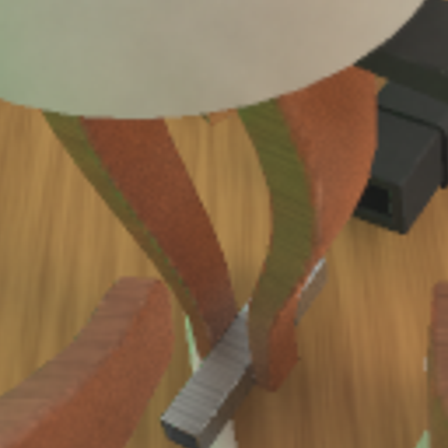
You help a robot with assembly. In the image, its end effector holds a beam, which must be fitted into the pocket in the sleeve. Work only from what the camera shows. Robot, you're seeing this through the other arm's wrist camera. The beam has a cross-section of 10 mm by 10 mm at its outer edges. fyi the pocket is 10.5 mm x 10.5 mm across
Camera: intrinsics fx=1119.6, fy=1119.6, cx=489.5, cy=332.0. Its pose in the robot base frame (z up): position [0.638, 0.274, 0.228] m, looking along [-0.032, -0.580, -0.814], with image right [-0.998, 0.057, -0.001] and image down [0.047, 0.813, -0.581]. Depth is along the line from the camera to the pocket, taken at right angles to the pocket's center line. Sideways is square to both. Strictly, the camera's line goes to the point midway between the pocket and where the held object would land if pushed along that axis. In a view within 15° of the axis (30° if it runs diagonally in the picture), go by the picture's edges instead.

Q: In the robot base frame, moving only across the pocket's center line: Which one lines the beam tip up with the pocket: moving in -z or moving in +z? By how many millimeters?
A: 0 mm

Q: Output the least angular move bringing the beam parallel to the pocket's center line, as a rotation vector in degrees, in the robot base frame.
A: [0, 0, 0]

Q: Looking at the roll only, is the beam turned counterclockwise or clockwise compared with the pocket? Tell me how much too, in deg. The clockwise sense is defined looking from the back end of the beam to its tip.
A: Hard to tell from this view: probably between 31.0 deg clockwise and 7.0 deg counterclockwise. A closer look or another angle would help.

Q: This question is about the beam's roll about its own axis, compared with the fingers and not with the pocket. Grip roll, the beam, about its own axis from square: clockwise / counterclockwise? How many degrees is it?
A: Can't tell exactly from this view: somewhere between 6.0 deg clockwise and 32.0 deg counterclockwise. A closer look or another angle would help.

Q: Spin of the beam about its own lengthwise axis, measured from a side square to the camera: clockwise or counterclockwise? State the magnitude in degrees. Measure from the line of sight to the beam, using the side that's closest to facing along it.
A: Unclear from this view: somewhere between 6.0 deg clockwise and 32.0 deg counterclockwise. I'd look again from closer, or from another side.

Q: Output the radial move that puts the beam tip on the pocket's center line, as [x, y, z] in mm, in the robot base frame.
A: [-3.2, 1.7, 0.4]

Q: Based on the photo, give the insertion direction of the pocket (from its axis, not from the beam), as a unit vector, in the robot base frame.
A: [-0.48, -0.88, 0.00]

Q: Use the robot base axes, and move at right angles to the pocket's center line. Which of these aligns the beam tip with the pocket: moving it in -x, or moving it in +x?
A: -x

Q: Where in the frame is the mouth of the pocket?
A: (370, 200)

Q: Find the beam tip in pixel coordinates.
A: (309, 263)

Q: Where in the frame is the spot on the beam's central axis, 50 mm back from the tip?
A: (193, 421)

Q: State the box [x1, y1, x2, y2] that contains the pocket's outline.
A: [350, 179, 389, 220]

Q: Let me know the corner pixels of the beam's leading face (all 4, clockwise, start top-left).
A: (290, 242), (326, 258), (327, 282), (293, 267)

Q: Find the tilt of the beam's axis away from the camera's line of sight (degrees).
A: 60.8 deg

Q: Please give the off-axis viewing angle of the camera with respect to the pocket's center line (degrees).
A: 56.1 deg

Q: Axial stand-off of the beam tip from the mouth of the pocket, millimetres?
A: 24 mm

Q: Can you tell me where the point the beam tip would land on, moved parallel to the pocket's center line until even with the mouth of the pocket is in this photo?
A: (358, 196)
